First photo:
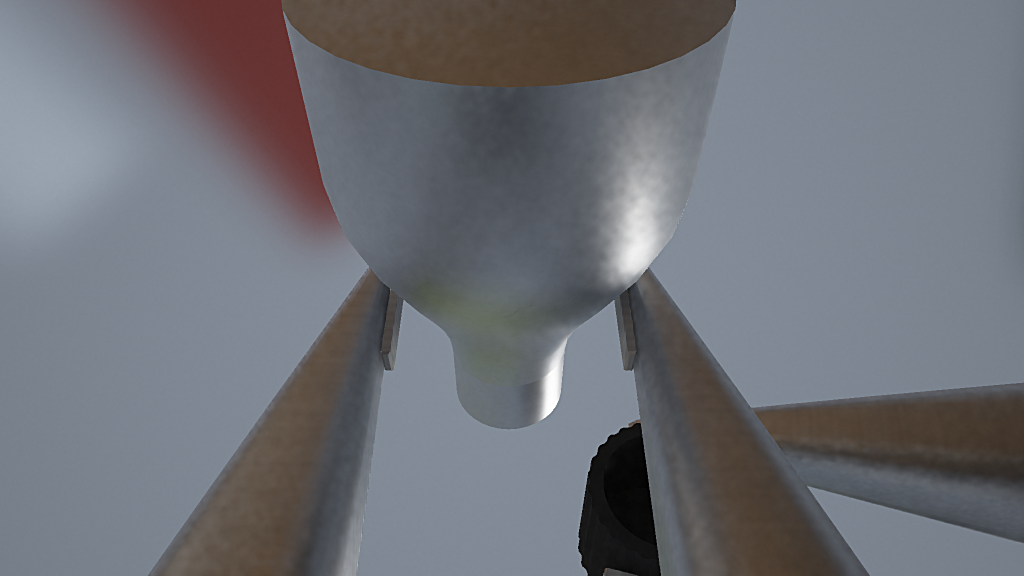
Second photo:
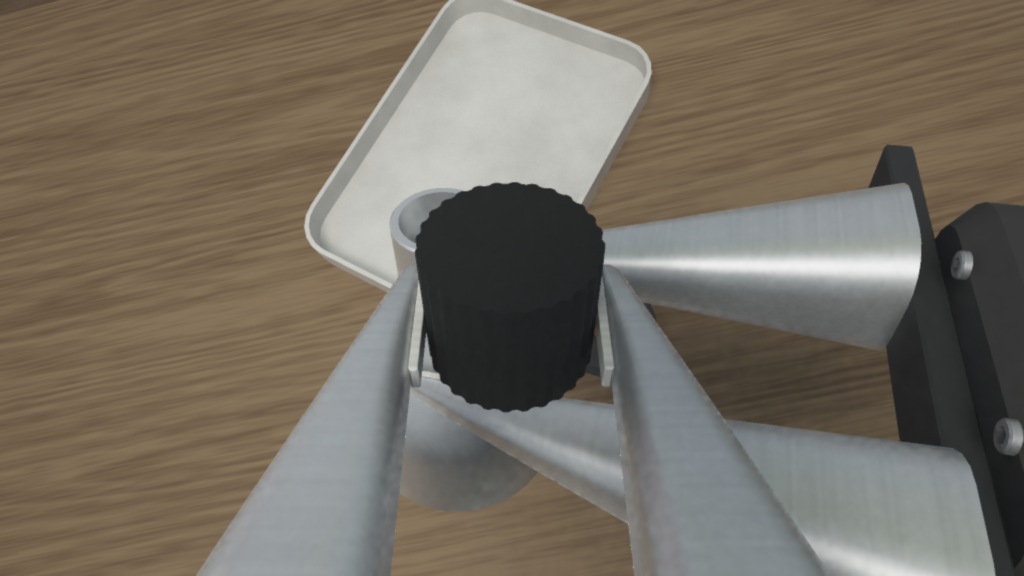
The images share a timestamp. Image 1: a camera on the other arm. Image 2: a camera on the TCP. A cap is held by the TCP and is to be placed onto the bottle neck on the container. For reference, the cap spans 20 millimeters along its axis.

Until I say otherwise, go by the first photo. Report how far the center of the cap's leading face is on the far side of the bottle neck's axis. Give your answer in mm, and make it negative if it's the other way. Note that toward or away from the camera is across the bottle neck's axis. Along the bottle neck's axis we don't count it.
-13.6
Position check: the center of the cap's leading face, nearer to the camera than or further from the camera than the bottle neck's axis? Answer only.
nearer
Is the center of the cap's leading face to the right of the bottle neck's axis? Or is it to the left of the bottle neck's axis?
right
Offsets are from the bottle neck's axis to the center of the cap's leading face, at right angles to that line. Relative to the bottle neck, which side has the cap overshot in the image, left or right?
Right
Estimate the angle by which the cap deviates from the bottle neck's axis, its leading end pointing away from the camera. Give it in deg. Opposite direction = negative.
0
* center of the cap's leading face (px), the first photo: (666, 487)
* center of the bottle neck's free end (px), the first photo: (508, 386)
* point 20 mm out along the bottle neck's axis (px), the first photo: (508, 451)
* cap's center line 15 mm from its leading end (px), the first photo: (651, 534)
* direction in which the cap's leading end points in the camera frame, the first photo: [0.00, -0.71, -0.70]
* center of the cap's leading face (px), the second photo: (510, 343)
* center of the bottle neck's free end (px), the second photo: (440, 218)
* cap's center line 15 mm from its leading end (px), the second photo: (510, 269)
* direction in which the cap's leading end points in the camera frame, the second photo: [0.01, 0.68, 0.73]
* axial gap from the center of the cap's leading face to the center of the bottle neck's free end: 0.2 mm
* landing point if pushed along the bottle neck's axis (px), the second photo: (510, 343)
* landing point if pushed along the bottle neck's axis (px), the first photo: (666, 487)
